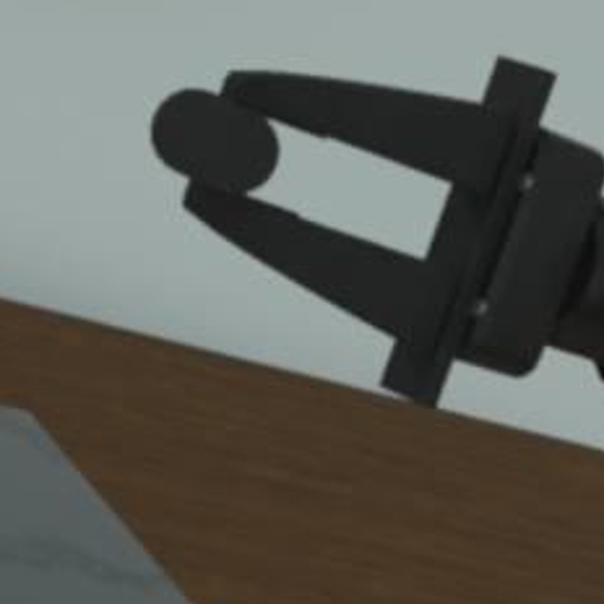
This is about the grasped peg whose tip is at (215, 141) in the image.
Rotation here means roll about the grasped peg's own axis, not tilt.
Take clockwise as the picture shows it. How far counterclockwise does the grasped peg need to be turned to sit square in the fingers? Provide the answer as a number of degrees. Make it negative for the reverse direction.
3
